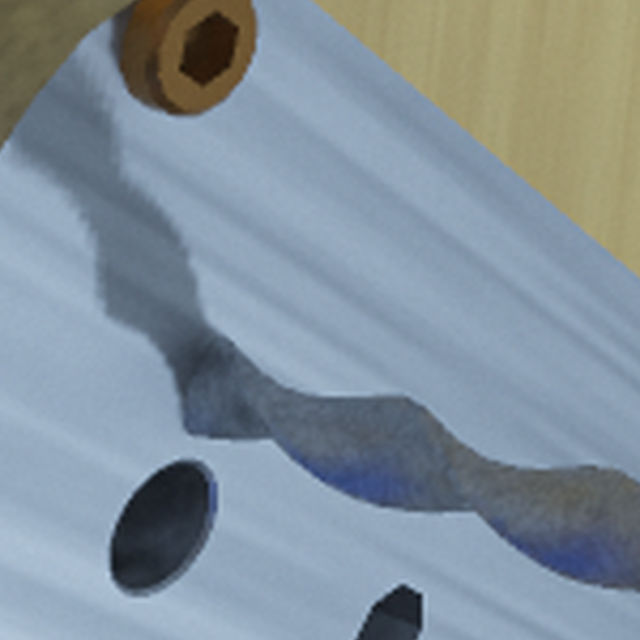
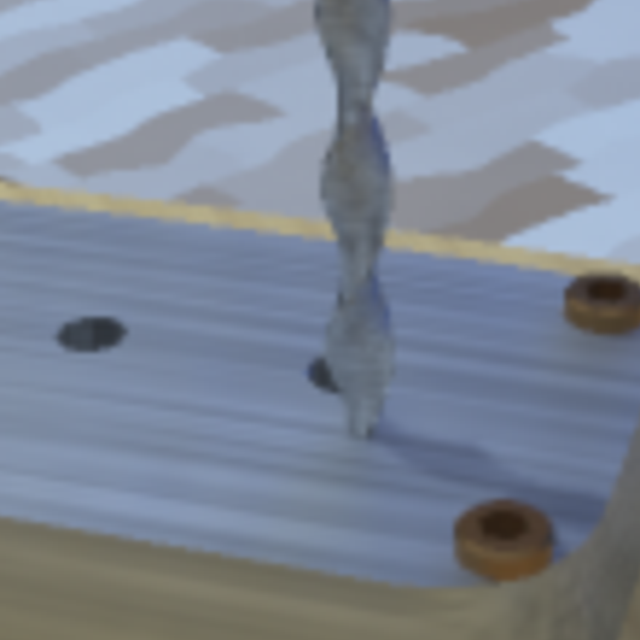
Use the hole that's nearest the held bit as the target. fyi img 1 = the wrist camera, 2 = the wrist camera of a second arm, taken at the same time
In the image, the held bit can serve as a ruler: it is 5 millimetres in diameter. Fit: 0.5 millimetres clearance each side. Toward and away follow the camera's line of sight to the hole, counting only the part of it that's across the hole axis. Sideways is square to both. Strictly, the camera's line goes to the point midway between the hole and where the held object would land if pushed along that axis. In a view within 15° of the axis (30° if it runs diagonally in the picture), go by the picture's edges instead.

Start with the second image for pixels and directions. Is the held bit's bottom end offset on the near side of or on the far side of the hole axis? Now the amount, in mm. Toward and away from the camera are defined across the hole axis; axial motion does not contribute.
Near side, 6.9 mm
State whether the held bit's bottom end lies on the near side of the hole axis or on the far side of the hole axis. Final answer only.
Near side
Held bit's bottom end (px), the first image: (206, 384)
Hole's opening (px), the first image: (164, 527)
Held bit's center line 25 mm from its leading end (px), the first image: (610, 529)
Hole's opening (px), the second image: (350, 371)
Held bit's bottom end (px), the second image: (360, 420)
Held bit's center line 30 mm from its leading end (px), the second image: (353, 29)
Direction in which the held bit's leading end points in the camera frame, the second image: [0.01, 0.78, 0.63]
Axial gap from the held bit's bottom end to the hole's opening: 0.2 mm
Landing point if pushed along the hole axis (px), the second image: (360, 421)
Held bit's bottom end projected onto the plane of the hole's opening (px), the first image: (204, 383)
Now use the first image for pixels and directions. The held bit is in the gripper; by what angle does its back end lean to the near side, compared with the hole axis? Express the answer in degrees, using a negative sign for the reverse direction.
0
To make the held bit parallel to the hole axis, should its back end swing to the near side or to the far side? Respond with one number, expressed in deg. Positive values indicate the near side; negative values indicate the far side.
0
